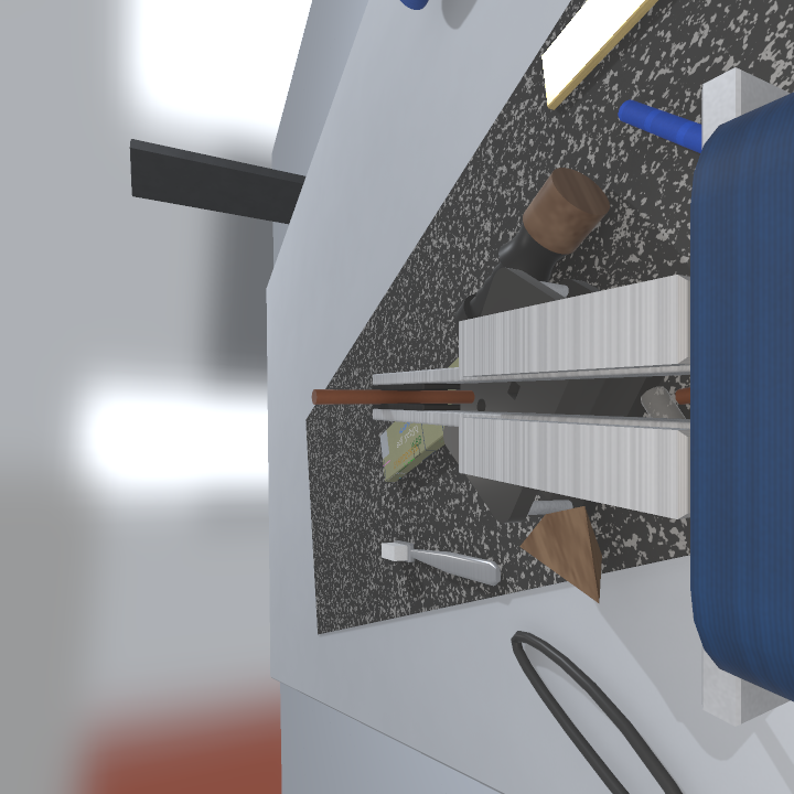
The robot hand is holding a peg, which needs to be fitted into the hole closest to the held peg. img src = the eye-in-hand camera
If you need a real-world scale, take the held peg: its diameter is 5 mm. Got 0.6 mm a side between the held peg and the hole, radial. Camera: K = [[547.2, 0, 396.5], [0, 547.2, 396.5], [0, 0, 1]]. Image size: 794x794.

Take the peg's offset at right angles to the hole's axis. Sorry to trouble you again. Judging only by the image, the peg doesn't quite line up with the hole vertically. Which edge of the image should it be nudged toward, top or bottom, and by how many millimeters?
Bottom, 3 mm

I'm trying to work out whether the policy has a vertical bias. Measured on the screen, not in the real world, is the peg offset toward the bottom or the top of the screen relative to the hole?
Top

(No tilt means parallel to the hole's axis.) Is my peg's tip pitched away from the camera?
Yes.

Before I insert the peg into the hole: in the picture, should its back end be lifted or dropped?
Lifted

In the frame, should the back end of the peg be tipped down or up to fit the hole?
up
